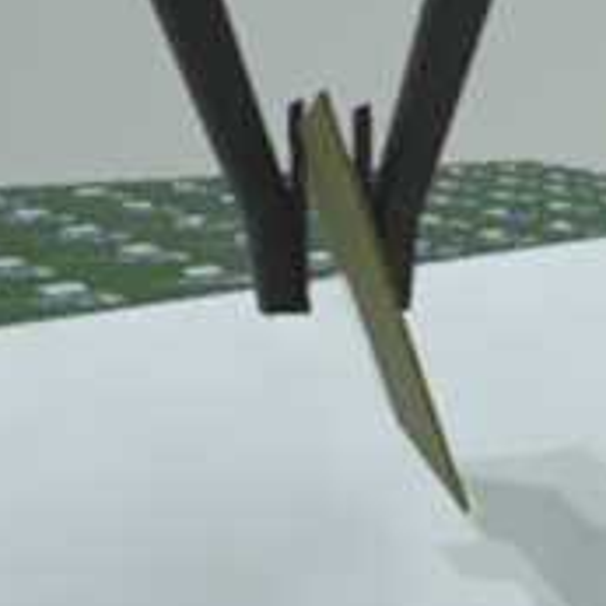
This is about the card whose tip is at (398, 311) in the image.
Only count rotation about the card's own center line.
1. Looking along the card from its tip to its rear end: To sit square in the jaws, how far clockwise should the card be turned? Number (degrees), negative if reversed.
17
